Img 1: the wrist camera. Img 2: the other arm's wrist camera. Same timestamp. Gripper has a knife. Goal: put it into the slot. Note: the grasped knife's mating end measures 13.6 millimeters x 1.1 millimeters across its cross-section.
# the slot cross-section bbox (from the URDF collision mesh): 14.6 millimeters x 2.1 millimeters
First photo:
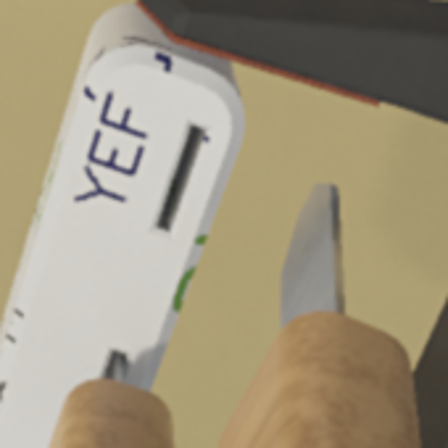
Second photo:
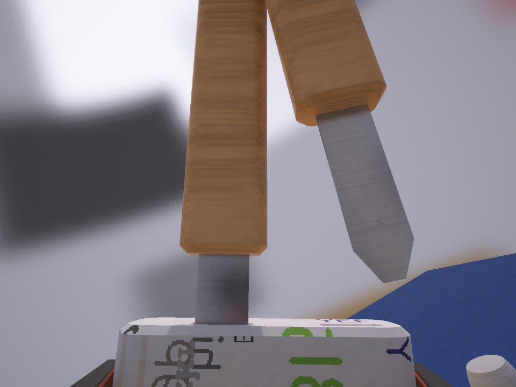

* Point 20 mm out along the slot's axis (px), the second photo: (346, 245)
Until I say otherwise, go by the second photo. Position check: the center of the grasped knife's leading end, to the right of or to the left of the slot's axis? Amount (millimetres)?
Right, 10.3 mm
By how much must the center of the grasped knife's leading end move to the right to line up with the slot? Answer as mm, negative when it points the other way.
-10.3
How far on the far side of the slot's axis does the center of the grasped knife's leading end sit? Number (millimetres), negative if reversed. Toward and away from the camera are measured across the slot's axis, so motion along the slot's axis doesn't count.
-11.9
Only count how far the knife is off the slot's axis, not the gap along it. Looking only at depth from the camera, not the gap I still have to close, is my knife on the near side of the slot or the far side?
It's on the near side.
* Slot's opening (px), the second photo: (351, 325)
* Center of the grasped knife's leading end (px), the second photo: (394, 280)
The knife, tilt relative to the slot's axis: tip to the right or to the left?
Right
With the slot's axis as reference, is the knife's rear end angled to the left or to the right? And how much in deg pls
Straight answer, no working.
Left, 11.1°
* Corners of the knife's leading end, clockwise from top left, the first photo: (315, 183), (319, 185), (302, 216), (298, 215)
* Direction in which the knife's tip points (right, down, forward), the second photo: [0.19, 0.94, -0.30]
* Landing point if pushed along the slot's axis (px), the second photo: (400, 334)
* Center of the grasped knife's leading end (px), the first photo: (308, 200)
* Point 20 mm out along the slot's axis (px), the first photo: (186, 230)
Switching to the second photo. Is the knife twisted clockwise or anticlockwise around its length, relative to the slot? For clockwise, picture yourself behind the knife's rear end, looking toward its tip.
Clockwise
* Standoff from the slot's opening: 10.7 mm
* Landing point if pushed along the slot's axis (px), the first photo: (300, 175)
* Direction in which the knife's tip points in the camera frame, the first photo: [-0.01, -0.67, 0.74]
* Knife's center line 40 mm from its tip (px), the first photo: (312, 380)
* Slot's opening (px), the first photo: (180, 180)
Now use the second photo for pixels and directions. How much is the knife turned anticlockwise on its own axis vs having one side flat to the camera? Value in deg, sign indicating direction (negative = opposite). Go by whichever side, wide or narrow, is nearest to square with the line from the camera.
18.0
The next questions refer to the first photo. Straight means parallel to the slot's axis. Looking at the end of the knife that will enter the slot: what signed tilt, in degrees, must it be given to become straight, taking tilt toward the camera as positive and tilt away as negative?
-8.8°
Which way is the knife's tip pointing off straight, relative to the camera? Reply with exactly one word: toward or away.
toward
